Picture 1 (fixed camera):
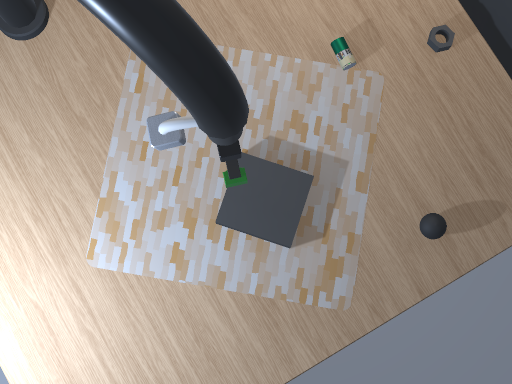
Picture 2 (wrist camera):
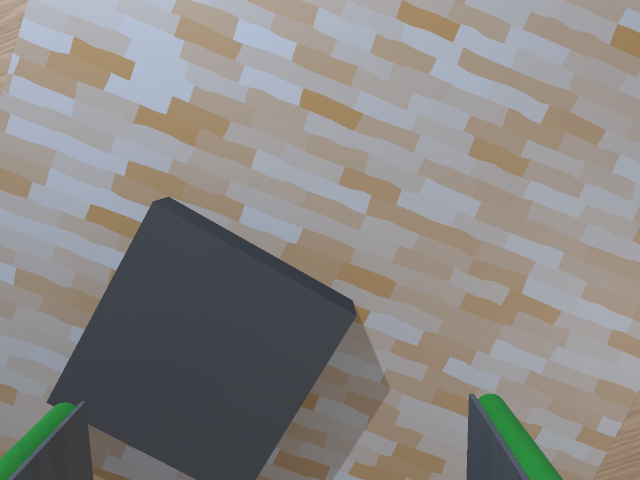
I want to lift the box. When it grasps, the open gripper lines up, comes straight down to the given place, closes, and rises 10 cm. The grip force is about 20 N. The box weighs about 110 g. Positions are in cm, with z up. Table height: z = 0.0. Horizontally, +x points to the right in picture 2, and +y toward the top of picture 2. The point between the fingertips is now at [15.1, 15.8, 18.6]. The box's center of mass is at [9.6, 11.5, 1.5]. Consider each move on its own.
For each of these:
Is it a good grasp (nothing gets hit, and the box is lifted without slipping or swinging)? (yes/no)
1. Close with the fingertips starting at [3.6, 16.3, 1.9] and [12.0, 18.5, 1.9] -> no
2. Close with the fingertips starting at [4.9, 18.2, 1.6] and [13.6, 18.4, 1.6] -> no
